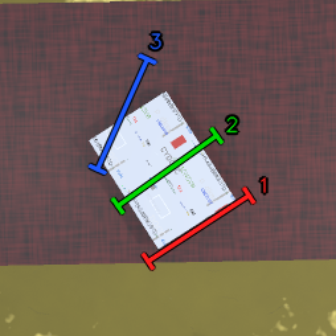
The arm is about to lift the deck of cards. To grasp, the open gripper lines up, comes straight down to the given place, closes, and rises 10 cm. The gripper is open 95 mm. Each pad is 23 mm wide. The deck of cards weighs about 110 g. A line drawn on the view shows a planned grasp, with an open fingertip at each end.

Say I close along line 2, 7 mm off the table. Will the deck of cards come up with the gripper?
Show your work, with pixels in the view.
Open fingertips: (117, 205) and (216, 135)
Way in: clear.
The fingers overlap it by 12 mm from their tips.
Width at the pads: 70 mm
Once gripped, the pads press on it head-on.
Weight: about 110 g
Center of mass: (163, 170), 2 mm horizontally from the middle of where it's gripped
The pads can hold that.
Answer: Yes
